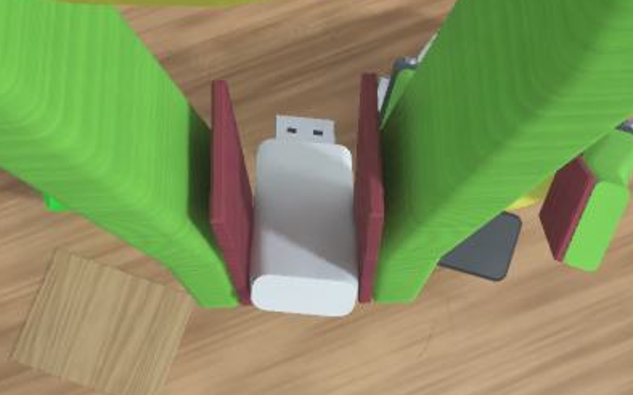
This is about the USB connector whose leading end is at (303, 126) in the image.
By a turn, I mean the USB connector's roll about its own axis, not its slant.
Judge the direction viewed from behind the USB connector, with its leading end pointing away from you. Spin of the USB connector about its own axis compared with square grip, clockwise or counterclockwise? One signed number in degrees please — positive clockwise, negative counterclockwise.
+9
